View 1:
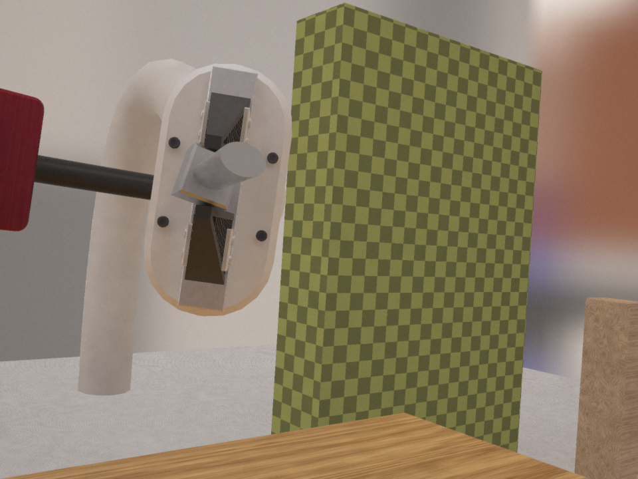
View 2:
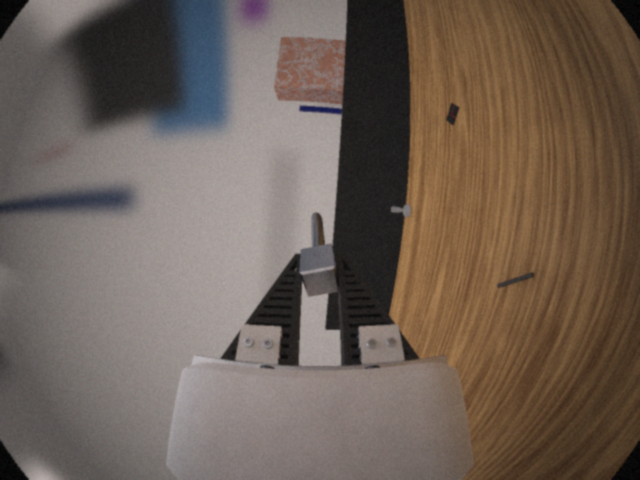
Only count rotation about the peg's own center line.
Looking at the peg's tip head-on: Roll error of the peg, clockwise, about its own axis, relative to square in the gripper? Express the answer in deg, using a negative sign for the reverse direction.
+11.6
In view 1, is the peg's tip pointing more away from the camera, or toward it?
Toward
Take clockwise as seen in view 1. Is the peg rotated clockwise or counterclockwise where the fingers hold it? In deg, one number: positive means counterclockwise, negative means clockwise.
-11.6
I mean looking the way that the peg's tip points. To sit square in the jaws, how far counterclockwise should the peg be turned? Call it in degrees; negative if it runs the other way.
-11.6
